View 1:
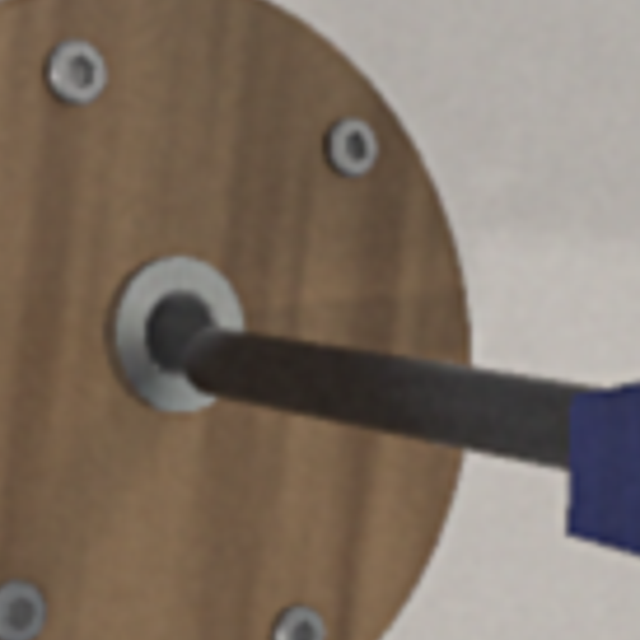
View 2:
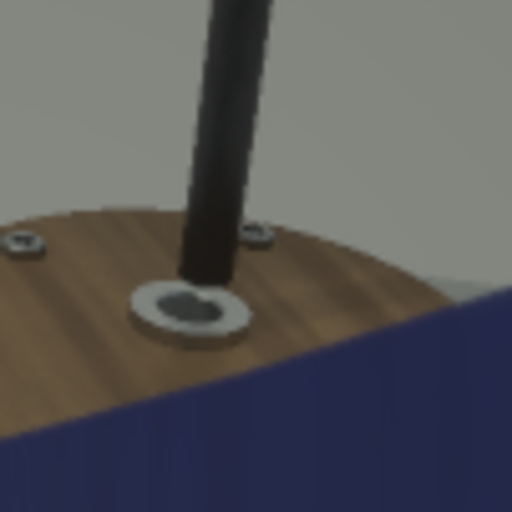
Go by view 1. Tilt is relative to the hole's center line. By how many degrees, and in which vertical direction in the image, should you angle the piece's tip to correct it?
6° down
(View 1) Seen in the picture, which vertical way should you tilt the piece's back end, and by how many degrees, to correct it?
Up, 6°
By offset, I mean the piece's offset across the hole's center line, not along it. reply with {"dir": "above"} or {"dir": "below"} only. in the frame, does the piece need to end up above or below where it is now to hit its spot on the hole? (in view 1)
{"dir": "above"}
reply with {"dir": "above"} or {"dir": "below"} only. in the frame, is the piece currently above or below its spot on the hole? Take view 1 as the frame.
{"dir": "below"}
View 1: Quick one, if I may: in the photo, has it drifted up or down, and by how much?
Down, 2.4 mm
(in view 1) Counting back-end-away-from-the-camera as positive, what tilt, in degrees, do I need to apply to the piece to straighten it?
5 degrees
